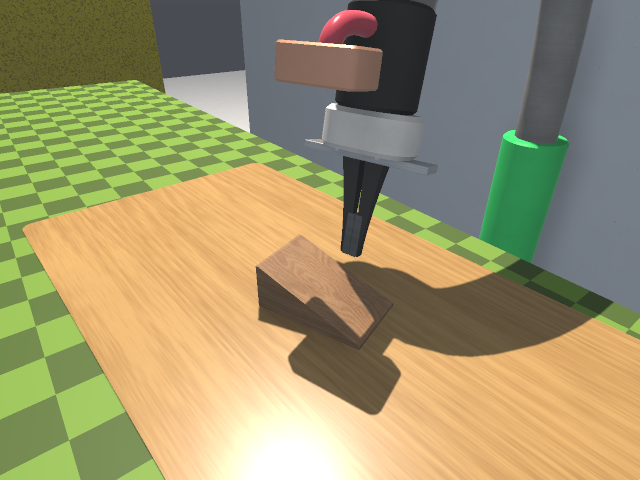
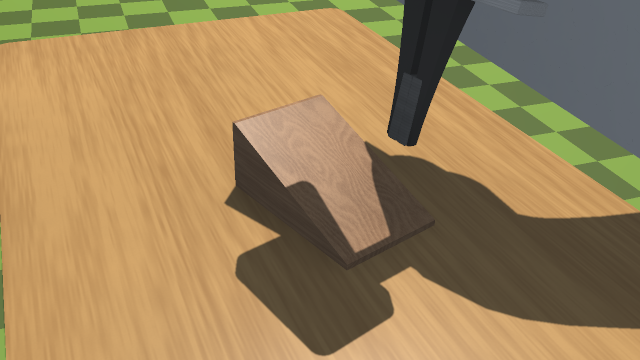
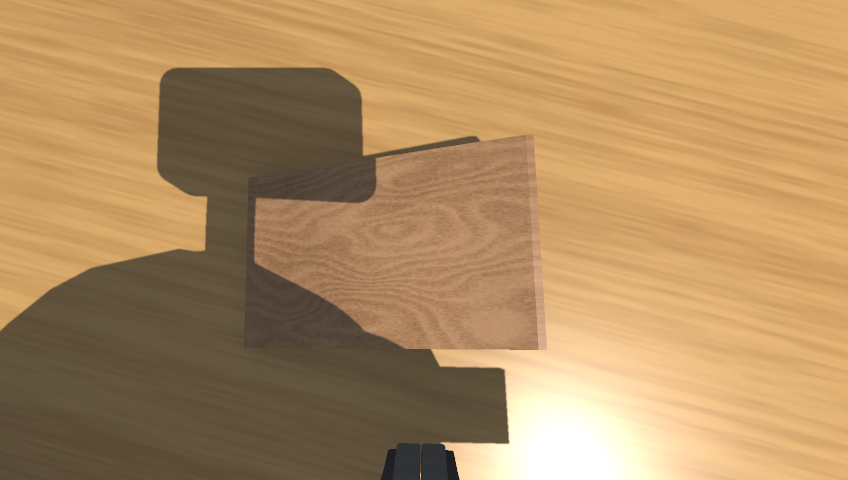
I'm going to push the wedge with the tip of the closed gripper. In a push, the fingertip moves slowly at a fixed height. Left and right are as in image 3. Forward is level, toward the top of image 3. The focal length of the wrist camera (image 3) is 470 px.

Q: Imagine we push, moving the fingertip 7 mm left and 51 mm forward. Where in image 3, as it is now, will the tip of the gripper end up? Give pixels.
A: [396, 273]

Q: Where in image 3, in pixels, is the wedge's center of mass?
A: [418, 252]

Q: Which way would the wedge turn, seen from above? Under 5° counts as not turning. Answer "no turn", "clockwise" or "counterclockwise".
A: clockwise
